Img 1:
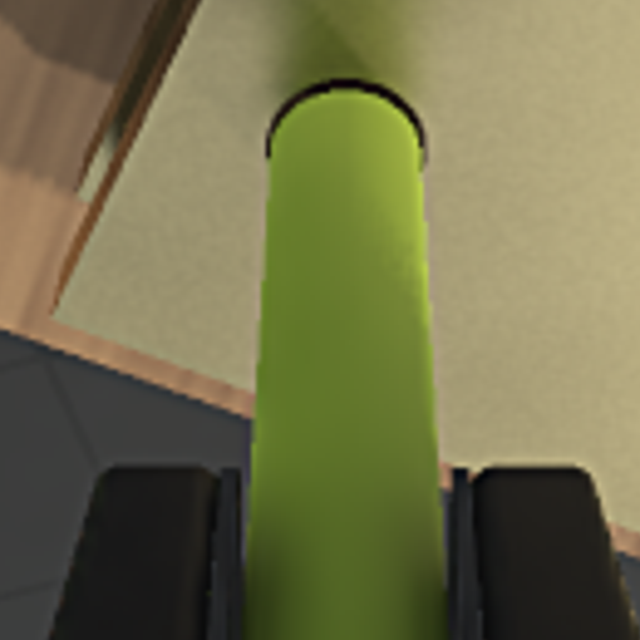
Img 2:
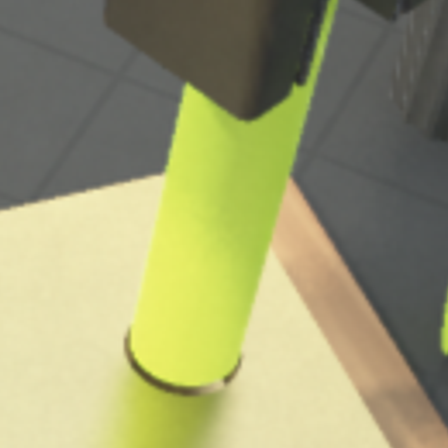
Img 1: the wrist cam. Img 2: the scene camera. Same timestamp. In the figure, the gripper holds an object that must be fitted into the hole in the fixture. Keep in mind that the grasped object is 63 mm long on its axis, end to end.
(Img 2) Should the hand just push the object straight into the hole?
Yes. It's lined up and straight, so slide it straight in.
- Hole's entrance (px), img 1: (346, 149)
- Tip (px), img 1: (345, 156)
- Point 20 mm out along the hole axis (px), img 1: (346, 310)
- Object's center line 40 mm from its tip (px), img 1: (345, 530)
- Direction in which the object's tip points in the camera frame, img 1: [0.00, -0.44, 0.90]
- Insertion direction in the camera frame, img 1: [0.00, -0.44, 0.90]
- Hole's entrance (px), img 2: (183, 350)
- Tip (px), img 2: (185, 343)
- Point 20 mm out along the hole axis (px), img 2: (217, 211)
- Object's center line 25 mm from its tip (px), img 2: (229, 166)
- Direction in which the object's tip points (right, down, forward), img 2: [-0.02, 0.61, 0.79]
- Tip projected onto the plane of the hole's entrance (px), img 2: (183, 349)
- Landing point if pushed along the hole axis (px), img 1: (345, 149)
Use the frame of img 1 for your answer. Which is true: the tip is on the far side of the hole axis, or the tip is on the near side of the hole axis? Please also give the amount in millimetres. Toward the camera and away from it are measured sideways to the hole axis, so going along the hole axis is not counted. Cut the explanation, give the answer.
0 mm
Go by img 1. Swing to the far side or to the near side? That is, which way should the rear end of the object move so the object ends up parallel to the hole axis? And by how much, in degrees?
0°
